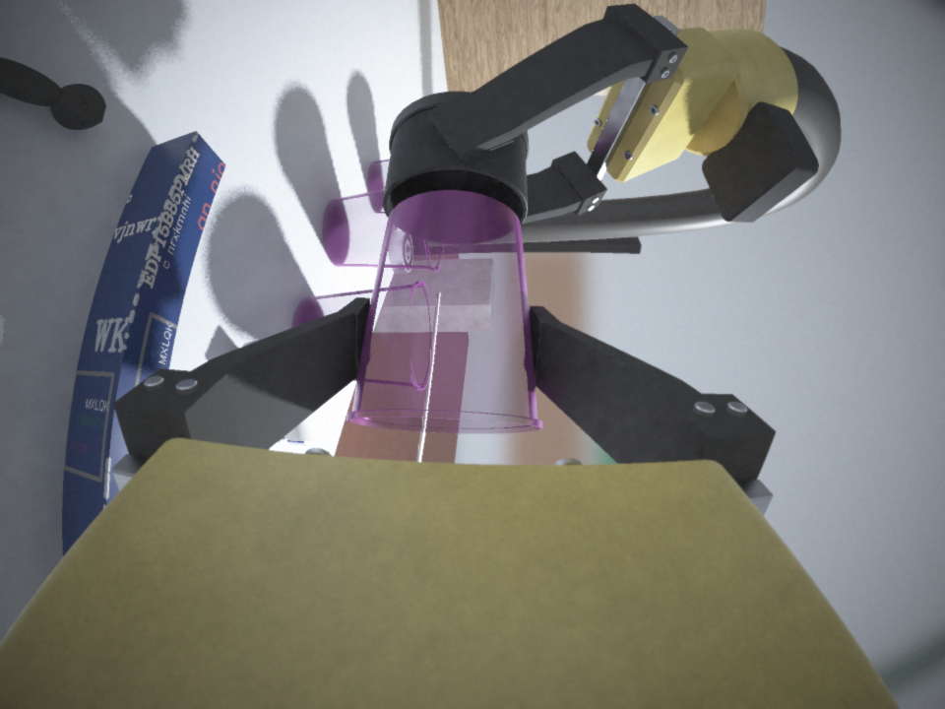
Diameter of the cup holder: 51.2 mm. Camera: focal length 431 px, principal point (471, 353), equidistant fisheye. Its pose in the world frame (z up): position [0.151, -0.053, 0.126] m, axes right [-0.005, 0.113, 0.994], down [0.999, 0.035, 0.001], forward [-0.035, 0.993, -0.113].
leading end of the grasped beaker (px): (453, 228)
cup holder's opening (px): (454, 211)
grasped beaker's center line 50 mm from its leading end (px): (447, 362)
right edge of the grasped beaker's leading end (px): (519, 232)
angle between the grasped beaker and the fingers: 55.3°
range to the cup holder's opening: 16.4 cm
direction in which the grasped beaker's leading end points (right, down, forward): [0.03, -0.97, 0.24]
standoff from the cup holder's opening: 8.1 mm
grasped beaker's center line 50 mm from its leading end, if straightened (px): (447, 362)
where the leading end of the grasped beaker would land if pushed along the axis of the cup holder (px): (454, 210)

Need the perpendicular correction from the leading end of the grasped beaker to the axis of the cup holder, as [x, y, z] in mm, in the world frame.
[0.2, 0.9, -0.1]

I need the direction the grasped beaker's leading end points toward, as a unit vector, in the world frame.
[-0.98, 0.21, 0.00]
